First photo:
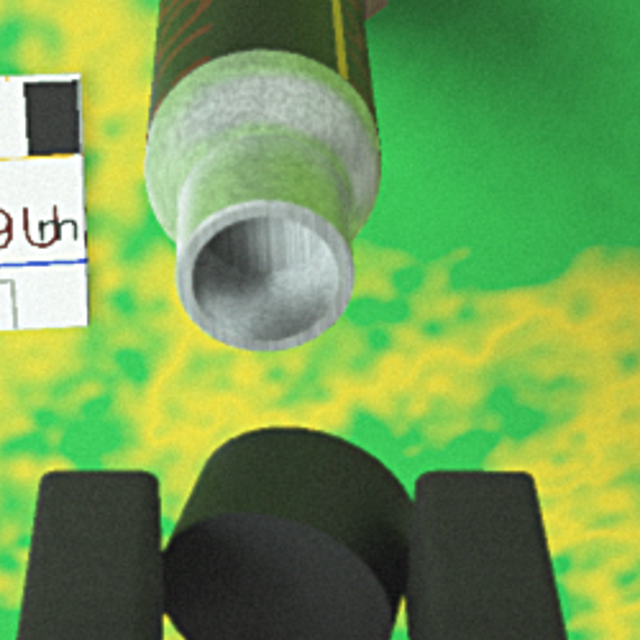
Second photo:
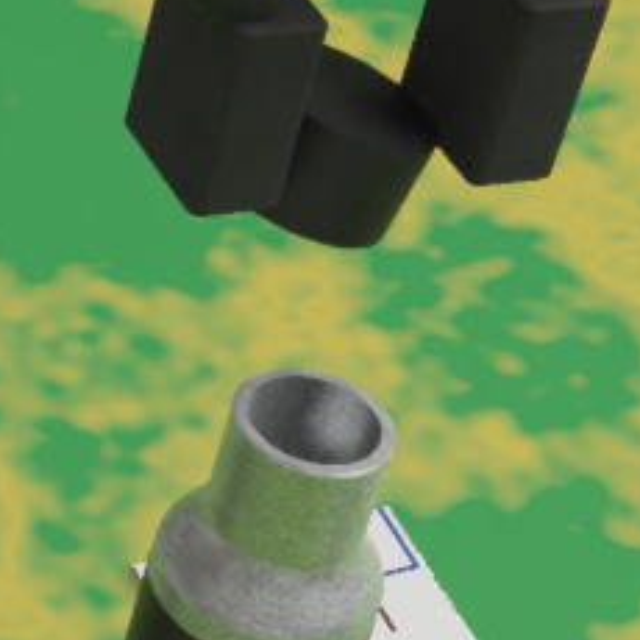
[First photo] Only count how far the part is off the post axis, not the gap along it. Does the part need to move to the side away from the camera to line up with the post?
No

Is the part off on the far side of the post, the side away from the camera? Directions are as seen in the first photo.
Yes

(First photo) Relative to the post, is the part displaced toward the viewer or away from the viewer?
Away from the viewer

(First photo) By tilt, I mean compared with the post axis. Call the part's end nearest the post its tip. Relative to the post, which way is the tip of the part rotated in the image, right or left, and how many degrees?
Right, 16 degrees

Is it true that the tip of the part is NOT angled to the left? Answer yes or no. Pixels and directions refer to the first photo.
yes

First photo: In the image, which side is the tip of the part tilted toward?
Right

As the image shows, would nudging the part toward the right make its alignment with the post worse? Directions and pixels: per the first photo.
Yes

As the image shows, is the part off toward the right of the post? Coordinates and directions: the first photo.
Yes
